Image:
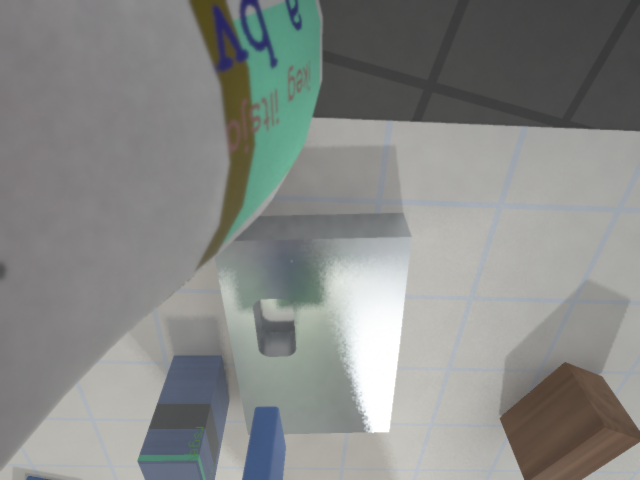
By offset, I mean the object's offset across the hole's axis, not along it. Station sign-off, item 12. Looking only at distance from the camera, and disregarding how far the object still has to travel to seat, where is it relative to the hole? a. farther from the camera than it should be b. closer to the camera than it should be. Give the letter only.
a

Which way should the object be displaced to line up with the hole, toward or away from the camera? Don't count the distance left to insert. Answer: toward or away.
toward

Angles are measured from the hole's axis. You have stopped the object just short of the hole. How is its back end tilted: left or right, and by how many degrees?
Left, 3°

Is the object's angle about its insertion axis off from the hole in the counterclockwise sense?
Yes.

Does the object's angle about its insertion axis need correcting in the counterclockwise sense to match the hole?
No.

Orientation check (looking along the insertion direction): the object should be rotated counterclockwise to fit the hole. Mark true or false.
False

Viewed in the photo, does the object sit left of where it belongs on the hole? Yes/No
No

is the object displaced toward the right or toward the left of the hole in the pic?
toward the right
